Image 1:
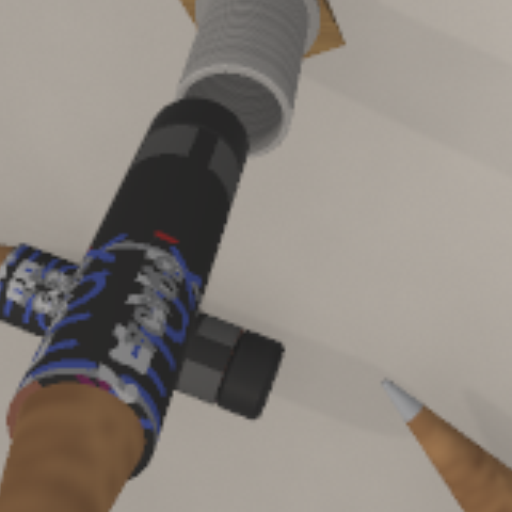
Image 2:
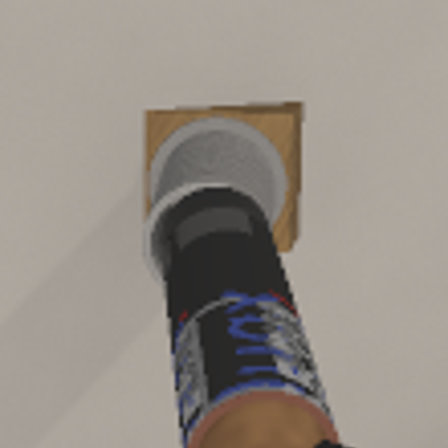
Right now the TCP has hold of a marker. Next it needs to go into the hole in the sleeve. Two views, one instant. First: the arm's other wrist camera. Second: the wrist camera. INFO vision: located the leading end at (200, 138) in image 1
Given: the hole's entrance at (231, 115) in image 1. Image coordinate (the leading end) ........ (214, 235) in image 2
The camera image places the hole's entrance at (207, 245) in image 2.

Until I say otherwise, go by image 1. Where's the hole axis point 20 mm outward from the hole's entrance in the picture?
(208, 202)
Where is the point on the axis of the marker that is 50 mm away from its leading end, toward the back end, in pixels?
(103, 377)
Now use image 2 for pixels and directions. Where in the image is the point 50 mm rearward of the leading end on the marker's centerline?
(254, 420)
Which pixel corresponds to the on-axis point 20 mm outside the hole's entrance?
(198, 299)
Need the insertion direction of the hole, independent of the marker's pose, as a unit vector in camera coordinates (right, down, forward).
[0.00, -0.29, 0.96]
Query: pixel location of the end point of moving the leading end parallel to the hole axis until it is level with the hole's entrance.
(217, 222)
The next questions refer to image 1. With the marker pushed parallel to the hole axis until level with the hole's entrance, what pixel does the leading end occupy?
(207, 115)
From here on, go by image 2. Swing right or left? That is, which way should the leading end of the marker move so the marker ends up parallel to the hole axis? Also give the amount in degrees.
Right, 8°
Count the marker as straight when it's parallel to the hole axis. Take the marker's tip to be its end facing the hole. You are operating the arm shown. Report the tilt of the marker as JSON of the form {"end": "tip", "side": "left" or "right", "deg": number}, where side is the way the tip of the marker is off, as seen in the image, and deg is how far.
{"end": "tip", "side": "left", "deg": 8}
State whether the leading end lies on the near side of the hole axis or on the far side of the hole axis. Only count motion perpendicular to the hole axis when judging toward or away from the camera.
Near side
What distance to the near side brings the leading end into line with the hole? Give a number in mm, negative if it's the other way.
-3.8
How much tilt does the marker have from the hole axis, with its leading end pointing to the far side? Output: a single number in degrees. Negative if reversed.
-1
